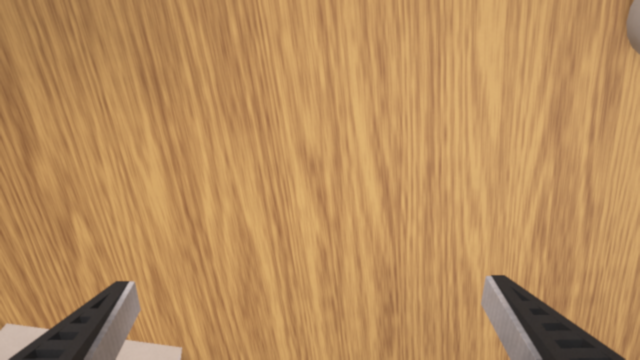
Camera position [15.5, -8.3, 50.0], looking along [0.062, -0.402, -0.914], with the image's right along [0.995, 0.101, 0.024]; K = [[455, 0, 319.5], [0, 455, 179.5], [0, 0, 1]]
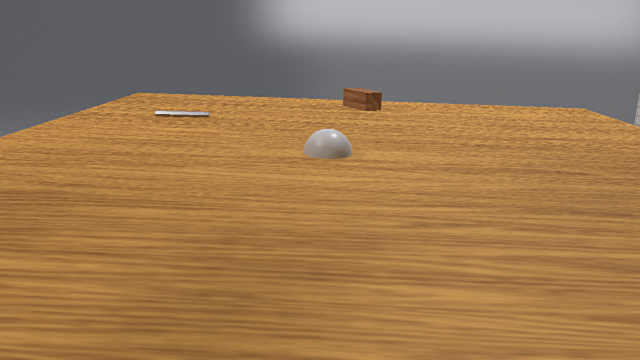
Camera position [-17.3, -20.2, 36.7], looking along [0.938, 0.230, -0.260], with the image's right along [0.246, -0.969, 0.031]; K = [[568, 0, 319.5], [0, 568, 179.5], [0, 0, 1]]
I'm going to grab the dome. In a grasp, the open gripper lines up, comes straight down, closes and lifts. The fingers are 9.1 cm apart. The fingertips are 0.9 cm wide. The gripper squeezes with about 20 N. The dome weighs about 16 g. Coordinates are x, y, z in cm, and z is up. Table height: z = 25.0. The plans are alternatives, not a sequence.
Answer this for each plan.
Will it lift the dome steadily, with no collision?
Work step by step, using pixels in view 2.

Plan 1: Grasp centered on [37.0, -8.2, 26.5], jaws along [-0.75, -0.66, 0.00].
Open fingertips: [313, 126] and [357, 142]
Their height above the table: 1.5 cm
Way in: clear.
The fingers overlap it by 0.6 cm from their tips.
They meet a corner or a slope.
That's too steep for friction to hold.
Answer: No.

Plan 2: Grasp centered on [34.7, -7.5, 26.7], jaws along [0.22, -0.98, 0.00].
Open fingertips: [275, 133] and [370, 137]
Their height above the table: 1.7 cm
Way in: clear.
The fingers overlap it by 0.7 cm from their tips.
They meet a corner or a slope.
That's too steep for friction to hold.
Answer: No.
